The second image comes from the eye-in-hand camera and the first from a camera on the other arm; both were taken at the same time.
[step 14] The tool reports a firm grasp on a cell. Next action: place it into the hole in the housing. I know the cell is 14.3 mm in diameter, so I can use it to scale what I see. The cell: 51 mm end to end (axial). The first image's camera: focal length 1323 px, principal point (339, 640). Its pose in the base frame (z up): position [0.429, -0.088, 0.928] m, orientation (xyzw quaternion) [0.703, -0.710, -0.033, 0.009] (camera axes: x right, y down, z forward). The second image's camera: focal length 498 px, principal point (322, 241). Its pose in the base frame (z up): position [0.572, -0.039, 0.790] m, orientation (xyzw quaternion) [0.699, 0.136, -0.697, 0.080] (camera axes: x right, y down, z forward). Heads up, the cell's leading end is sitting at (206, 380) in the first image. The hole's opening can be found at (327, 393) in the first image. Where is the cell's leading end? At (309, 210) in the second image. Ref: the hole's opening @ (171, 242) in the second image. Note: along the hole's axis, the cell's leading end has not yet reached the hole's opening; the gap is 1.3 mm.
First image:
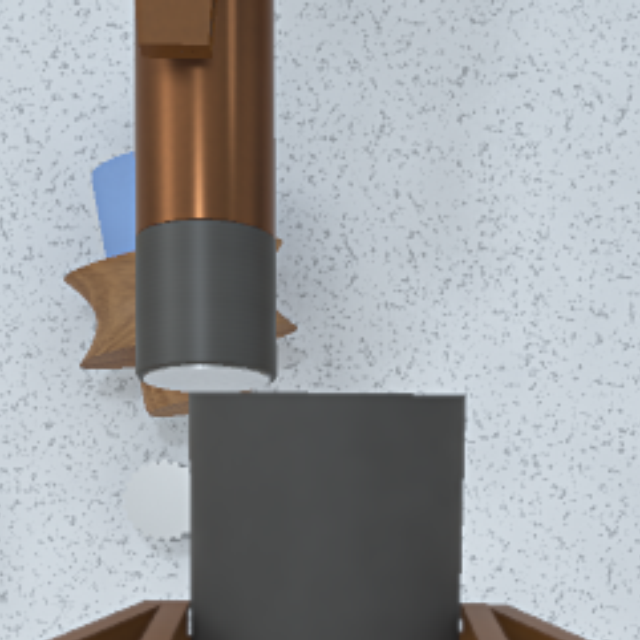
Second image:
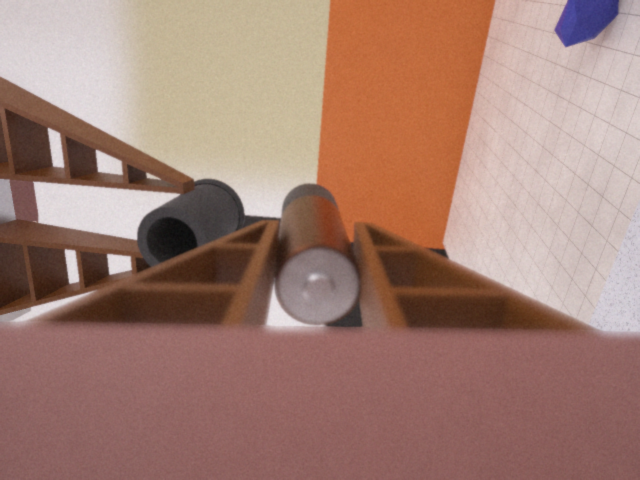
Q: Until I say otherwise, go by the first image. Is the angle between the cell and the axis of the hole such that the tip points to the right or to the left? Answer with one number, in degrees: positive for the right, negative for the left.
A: 0
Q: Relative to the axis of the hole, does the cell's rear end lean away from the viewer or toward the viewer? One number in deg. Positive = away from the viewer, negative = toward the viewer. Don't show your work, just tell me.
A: 11
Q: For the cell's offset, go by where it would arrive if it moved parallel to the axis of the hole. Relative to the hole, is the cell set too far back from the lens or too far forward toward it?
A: Too far back from the lens, 39.0 mm.
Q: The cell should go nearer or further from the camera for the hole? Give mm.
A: Nearer, 39.0 mm.
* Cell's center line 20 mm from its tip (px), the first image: (205, 184)
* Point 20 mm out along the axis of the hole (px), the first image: (330, 106)
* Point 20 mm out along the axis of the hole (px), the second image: (136, 269)
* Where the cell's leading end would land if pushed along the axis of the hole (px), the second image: (310, 209)
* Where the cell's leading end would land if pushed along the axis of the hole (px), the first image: (206, 393)
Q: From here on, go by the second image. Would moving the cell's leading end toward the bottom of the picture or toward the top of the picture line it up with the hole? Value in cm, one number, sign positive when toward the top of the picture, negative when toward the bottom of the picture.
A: -1.09
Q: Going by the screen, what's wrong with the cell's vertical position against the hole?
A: It's high
